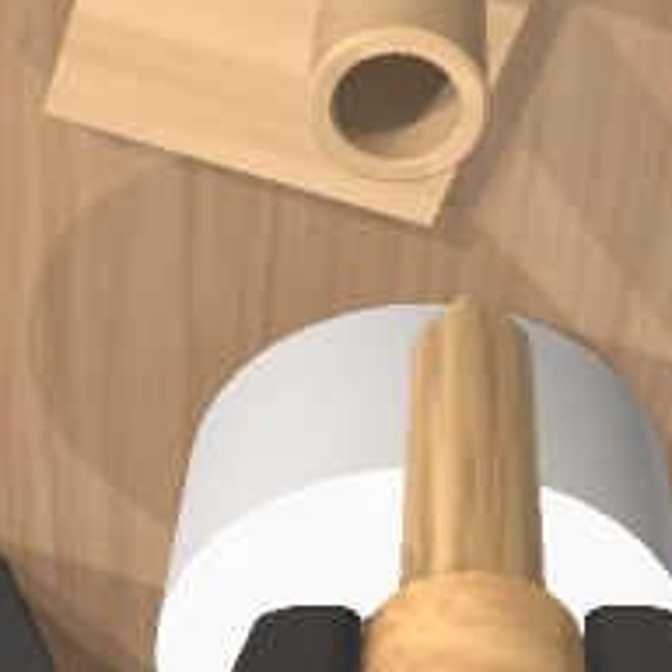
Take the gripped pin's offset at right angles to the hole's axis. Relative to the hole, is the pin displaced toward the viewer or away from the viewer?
Away from the viewer

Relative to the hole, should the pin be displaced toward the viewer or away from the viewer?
Toward the viewer

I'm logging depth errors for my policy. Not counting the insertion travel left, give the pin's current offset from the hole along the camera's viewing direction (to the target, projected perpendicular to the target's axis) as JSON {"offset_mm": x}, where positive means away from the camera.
{"offset_mm": 10.8}

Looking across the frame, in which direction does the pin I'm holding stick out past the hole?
To the right.

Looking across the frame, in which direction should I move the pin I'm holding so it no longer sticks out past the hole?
To the left.

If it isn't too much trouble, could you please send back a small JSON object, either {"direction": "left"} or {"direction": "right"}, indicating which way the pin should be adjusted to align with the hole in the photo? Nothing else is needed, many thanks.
{"direction": "left"}
